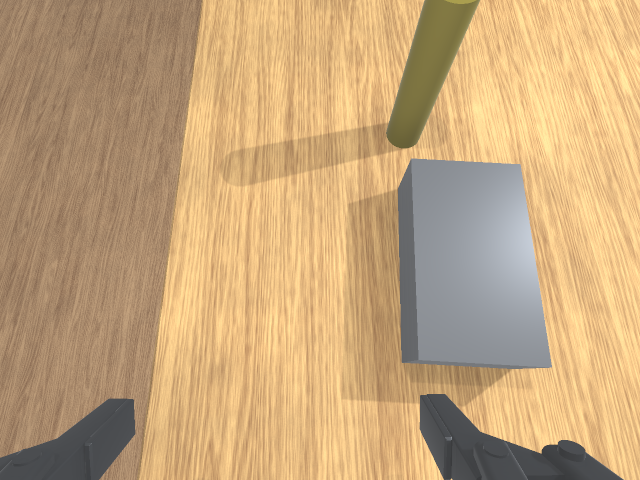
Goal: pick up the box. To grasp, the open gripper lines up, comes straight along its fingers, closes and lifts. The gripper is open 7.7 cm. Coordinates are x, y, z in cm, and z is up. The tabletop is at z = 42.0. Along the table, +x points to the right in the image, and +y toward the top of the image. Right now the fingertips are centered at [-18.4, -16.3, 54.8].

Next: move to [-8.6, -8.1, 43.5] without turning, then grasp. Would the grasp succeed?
Yes
